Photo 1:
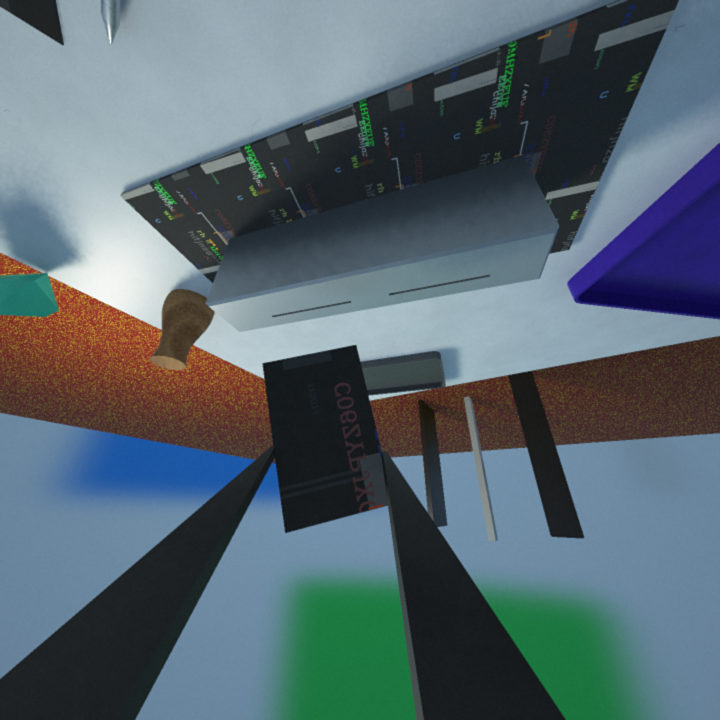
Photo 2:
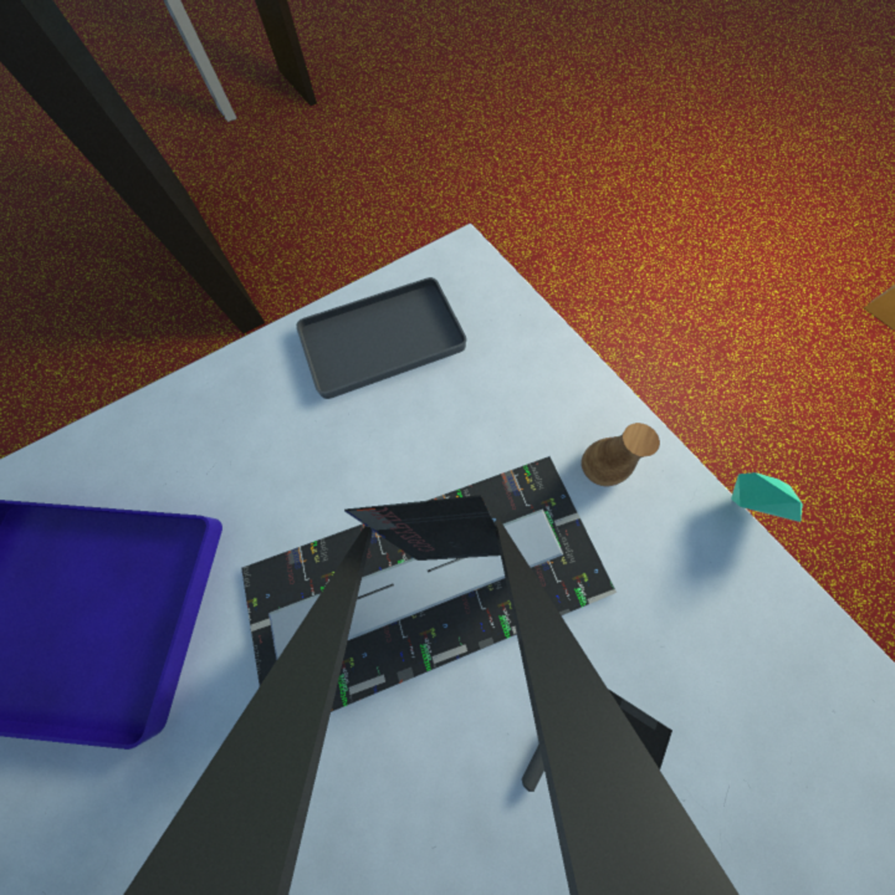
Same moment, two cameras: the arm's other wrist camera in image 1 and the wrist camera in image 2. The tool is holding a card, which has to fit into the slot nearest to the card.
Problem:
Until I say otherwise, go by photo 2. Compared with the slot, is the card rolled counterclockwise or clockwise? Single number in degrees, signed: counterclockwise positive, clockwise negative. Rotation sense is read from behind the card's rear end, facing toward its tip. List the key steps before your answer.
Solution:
Across its tip, its midline runs from [420, 560] to [506, 554]
Matched to the slot, that would run from [421, 574] to [503, 540]
So it's rolled about 19° clockwise
Answer: -19
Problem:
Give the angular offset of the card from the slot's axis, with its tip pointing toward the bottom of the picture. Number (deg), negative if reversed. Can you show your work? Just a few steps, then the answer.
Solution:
Tip at [462, 557]
50 mm back along its center line: [437, 531]
If it were straight, that would be at [465, 554]
The difference has a component of 22.8 px toward the top of the picture
At about 2.31 px/mm, that's 22.8 / 2.31 = 9.9 mm
Its rear end leans asin(9.9 / 50) = 11° that way, so its tip points toward the bottom of the picture
Answer: 11
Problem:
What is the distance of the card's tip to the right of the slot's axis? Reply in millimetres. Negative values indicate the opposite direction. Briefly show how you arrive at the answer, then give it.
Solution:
Tip at [462, 557], slot at [466, 556]
Gap along the axis ≈ 33.0 mm
Pushed straight in, it lands at [460, 558]
Its miss has a component of 5.4 px left
Scale that way ≈ 1.49 px/mm
Offset = 5.4 / 1.49 = 3.6 mm
Answer: -3.6
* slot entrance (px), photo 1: [310, 309]
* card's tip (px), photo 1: [310, 353]
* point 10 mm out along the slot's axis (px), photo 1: [308, 322]
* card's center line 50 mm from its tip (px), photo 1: [326, 442]
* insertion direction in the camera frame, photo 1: [0.02, -0.88, 0.48]
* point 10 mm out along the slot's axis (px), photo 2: [466, 556]
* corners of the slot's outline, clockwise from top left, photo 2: [428, 569], [502, 541], [503, 543], [428, 572]
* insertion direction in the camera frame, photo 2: [0.01, 0.33, 0.94]
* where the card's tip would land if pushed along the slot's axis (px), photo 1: [315, 308]
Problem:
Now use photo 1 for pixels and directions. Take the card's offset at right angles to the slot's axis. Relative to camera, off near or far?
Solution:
Near
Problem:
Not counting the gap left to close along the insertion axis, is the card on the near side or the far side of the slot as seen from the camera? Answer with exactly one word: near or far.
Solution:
near
